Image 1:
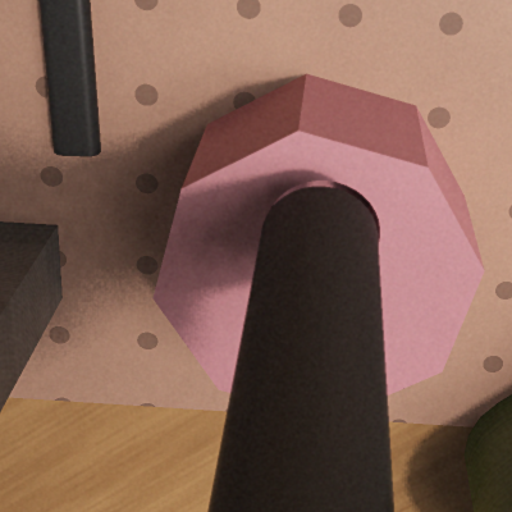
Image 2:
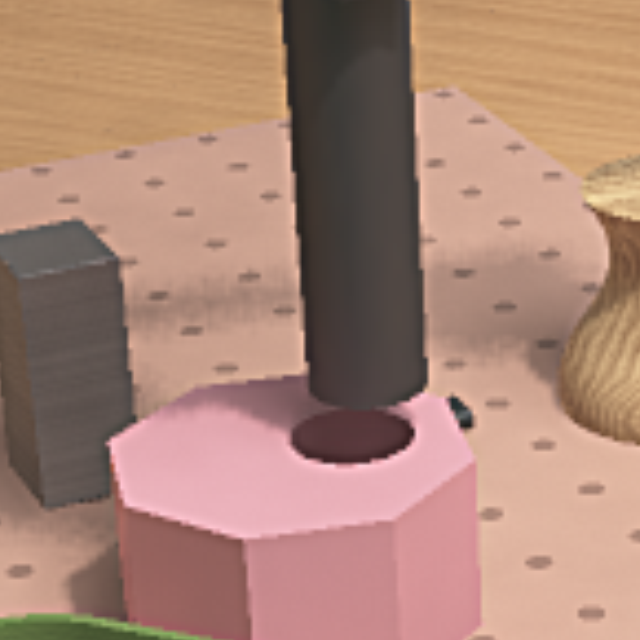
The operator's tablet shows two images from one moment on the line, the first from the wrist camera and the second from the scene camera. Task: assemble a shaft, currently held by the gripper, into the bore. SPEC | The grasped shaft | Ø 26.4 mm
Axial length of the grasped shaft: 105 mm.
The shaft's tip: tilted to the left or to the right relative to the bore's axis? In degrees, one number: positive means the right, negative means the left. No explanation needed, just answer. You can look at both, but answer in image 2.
0.0
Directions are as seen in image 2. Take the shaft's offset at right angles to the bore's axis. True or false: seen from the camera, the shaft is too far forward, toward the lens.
False
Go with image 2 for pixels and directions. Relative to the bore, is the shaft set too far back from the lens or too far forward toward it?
Too far back from the lens, 2.3 mm.
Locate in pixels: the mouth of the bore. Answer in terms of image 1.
(322, 232)
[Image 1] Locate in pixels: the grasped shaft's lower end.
(319, 238)
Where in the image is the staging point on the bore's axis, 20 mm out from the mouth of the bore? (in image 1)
(319, 276)
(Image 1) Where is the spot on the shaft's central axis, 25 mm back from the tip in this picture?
(315, 299)
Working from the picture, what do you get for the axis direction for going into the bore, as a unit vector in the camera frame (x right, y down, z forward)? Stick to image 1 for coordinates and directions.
[-0.01, -0.38, 0.92]
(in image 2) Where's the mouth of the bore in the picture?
(352, 436)
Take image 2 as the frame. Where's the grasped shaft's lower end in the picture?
(367, 383)
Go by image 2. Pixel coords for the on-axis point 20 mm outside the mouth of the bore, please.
(346, 353)
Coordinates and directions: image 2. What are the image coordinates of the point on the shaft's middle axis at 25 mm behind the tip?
(361, 278)
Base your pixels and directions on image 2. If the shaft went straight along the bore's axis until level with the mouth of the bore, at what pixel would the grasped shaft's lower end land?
(370, 430)
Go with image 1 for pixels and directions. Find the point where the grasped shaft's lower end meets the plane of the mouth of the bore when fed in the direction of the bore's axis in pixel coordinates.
(321, 215)
